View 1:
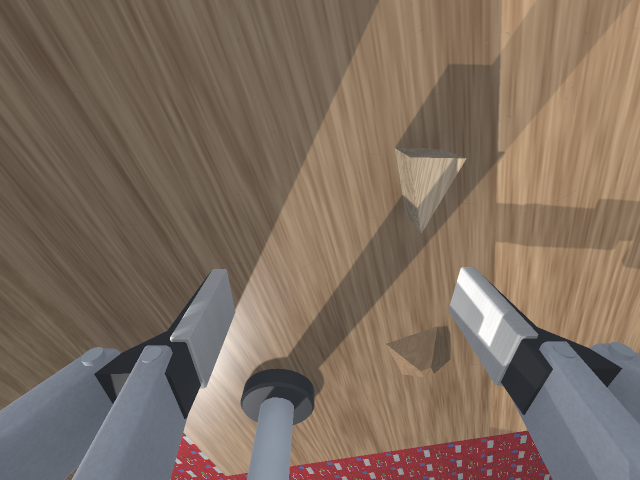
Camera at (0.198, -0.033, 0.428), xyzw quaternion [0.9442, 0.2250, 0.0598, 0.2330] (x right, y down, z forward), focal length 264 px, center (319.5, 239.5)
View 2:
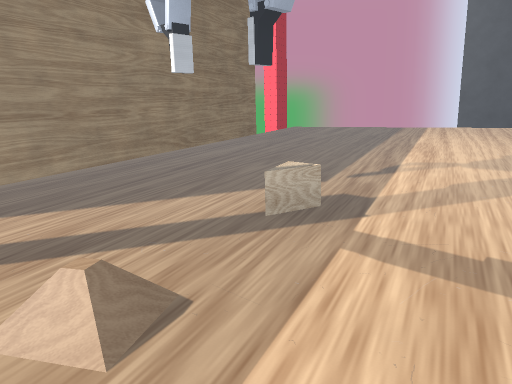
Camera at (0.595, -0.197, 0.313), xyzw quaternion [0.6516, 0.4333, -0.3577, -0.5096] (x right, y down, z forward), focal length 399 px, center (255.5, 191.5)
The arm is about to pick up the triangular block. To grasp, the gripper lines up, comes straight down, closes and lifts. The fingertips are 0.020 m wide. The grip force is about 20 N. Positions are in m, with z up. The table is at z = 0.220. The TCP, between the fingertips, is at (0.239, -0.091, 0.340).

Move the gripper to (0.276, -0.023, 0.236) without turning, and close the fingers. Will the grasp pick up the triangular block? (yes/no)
yes
